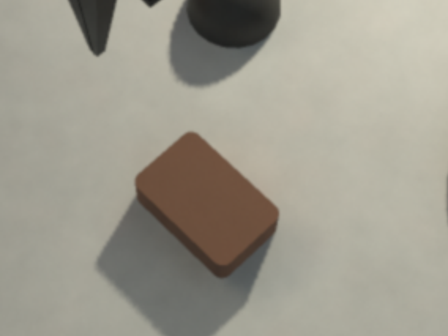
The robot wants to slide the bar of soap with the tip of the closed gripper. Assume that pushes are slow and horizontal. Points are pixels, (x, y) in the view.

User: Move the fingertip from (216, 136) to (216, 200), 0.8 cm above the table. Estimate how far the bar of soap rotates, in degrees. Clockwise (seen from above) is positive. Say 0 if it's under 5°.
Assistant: 0
